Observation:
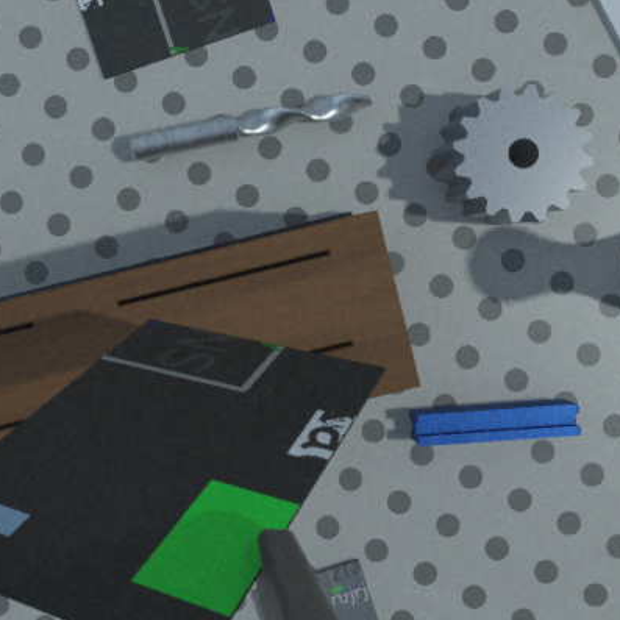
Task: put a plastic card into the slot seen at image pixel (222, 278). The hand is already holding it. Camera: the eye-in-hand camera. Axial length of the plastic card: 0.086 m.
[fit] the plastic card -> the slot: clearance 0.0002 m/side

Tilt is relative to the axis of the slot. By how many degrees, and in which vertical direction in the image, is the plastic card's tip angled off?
19° up
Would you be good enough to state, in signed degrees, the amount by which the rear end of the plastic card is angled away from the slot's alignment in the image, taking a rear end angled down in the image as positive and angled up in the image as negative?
+19°
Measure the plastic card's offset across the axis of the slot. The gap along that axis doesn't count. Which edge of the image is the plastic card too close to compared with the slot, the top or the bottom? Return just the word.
bottom
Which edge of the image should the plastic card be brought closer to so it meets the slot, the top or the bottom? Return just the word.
top
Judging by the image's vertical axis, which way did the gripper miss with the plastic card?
Down
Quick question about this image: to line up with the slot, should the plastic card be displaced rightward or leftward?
It should be displaced leftward.
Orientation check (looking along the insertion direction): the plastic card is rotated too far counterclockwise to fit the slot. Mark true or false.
False
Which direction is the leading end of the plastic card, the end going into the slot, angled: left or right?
right
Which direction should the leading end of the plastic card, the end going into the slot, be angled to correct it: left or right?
left
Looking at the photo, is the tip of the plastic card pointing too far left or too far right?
It's pointing too far right.
